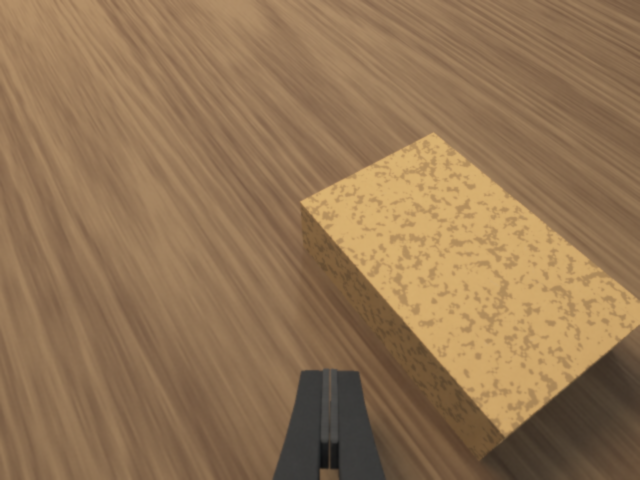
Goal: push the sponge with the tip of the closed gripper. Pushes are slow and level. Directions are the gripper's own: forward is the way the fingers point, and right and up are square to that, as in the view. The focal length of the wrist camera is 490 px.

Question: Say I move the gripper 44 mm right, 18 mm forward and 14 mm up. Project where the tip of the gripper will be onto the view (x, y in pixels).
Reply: [474, 309]

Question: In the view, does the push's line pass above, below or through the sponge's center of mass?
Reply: Below it

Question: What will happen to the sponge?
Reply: It slides, and turns counterclockwise by about 25° (seen from above).
